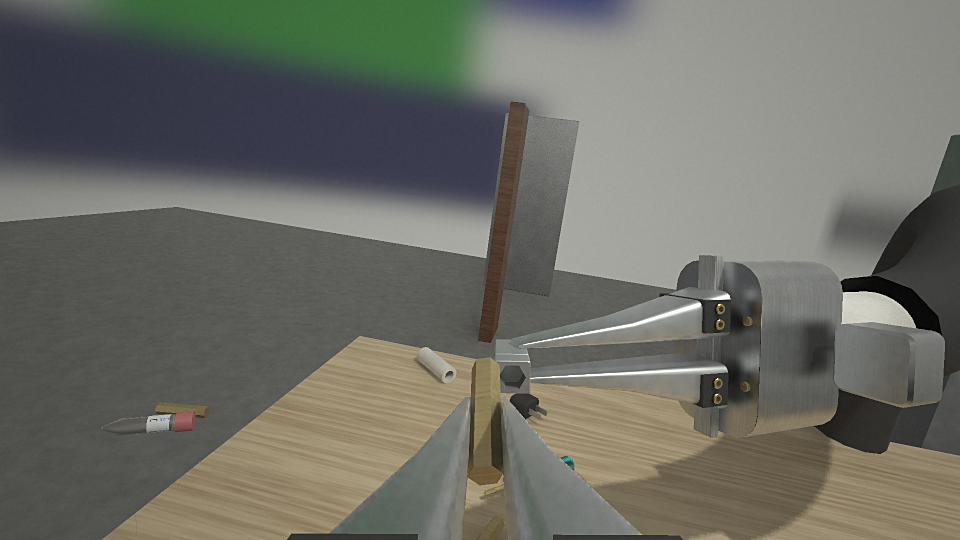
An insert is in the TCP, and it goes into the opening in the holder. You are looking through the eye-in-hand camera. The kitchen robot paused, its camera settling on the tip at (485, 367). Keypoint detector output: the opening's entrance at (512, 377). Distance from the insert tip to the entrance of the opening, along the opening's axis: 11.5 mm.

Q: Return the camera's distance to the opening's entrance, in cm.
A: 19.1 cm

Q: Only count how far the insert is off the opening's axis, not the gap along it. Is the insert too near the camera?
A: Yes

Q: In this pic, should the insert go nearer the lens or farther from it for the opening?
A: Farther

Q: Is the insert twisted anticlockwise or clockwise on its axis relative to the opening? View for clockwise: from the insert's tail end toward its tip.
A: anticlockwise

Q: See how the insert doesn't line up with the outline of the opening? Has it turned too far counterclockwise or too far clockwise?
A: counterclockwise

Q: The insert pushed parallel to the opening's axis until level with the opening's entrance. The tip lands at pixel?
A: (486, 359)

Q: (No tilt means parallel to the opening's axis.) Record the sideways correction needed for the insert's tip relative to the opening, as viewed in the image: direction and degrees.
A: Right, 2°

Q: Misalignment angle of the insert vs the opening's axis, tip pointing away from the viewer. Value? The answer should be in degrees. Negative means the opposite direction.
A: -30

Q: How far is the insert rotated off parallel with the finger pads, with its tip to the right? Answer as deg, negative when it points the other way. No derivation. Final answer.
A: 0

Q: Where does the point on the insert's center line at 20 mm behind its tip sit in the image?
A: (485, 408)
